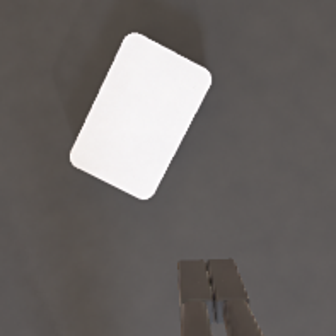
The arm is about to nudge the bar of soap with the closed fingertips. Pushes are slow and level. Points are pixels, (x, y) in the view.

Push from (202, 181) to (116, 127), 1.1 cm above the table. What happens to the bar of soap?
It slides, and turns clockwise by about 40° (seen from above).
